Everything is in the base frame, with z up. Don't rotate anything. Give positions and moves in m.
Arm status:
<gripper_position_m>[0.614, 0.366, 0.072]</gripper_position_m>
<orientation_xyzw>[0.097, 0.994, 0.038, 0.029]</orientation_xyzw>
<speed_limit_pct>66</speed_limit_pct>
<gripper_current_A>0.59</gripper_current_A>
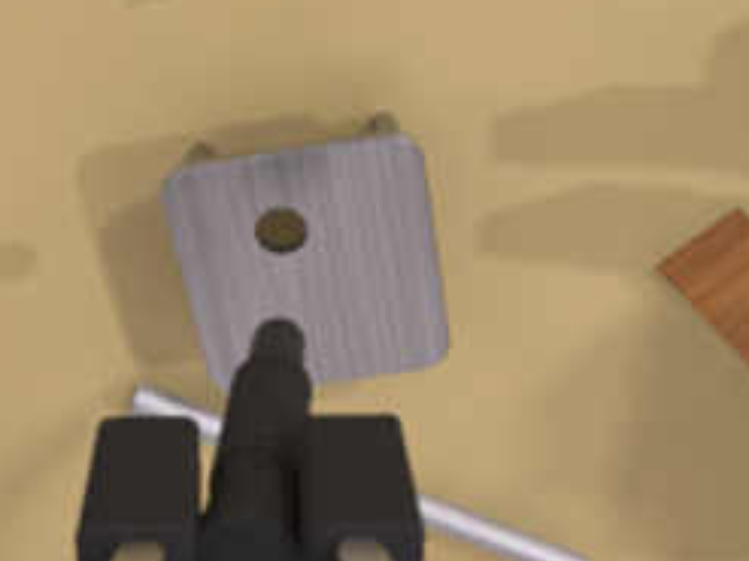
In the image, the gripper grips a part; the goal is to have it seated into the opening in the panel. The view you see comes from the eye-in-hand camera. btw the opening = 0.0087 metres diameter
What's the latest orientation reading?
[0.097, 0.994, 0.038, 0.029]
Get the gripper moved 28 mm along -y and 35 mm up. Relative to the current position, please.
[0.000, -0.028, 0.035]
